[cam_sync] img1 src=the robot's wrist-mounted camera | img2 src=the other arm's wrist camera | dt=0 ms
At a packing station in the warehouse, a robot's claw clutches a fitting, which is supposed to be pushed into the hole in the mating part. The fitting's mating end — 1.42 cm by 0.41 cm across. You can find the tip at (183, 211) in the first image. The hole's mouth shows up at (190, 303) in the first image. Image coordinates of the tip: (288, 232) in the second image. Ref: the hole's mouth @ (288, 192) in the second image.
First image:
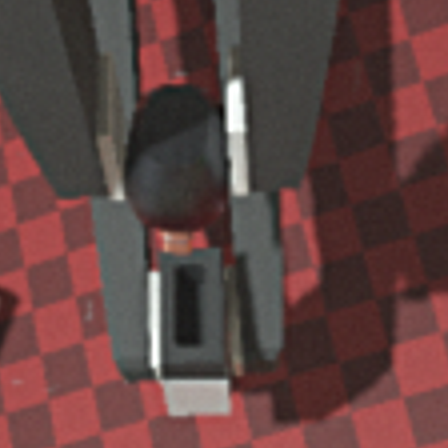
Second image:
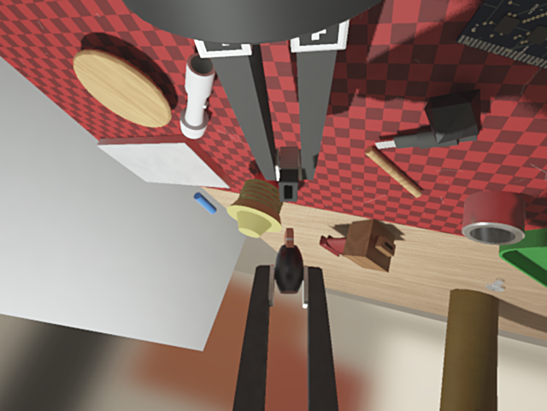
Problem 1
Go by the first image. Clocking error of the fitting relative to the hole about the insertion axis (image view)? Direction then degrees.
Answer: CW 7 deg
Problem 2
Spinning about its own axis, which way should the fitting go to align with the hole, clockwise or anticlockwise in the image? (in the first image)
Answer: It should go anticlockwise.
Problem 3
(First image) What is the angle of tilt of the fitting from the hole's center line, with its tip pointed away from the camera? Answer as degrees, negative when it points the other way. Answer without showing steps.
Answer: 7
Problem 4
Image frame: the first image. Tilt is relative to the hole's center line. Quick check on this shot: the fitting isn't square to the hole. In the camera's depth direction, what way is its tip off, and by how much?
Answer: Away from the camera, 7°
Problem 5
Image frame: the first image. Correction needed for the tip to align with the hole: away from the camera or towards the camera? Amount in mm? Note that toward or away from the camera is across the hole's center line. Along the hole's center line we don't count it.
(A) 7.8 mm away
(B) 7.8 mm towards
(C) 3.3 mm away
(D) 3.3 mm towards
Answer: D
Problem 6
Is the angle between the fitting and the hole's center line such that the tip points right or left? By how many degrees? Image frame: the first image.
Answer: left, 1°
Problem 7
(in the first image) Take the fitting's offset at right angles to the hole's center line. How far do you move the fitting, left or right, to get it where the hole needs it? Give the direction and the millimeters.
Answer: 1.1 mm left
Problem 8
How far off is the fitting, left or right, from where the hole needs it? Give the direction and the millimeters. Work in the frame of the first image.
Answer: 1.1 mm right
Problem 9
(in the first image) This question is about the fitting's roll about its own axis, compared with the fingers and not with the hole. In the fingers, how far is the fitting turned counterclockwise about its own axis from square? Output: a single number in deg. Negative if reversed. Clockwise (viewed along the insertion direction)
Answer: -7
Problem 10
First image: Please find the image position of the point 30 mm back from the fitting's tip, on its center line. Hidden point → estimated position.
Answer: (176, 133)
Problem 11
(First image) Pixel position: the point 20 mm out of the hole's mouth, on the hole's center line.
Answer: (182, 254)
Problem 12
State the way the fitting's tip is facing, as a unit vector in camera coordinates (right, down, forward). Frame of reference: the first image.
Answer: [0.08, 0.29, 0.95]
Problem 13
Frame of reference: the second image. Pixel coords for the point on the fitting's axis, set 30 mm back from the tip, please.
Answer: (289, 287)
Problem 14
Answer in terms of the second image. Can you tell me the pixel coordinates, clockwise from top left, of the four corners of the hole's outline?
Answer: (283, 185), (292, 185), (292, 199), (284, 199)
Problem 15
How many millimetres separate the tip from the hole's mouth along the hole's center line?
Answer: 28.2 mm
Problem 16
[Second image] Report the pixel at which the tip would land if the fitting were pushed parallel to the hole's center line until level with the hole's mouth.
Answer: (289, 189)
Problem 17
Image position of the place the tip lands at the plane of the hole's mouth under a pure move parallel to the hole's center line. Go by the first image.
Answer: (194, 285)
